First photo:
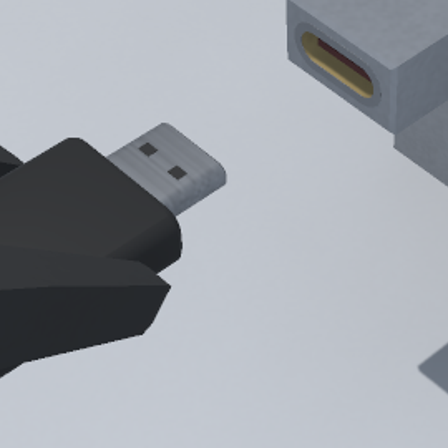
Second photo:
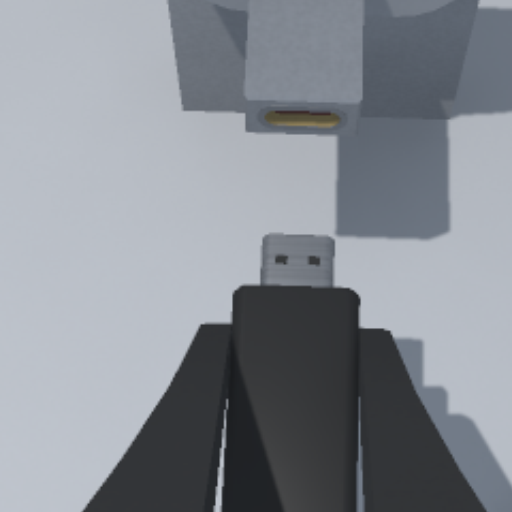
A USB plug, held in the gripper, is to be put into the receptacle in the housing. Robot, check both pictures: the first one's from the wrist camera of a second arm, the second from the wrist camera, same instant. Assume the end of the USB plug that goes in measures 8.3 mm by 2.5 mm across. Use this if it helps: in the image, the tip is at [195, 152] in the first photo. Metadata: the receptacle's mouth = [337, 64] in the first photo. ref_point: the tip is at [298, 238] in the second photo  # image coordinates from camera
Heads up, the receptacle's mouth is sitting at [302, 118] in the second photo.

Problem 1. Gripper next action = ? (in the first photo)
It's lined up and straight, so guide it straight in.
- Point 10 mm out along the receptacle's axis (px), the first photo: [250, 118]
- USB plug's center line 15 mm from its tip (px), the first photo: [46, 245]
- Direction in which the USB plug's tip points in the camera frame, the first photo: [0.69, -0.51, 0.52]
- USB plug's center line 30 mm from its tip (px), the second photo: [289, 494]
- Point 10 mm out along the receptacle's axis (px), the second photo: [299, 192]
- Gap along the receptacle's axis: 16.0 mm
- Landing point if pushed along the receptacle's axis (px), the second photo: [302, 117]
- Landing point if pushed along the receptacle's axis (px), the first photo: [337, 63]
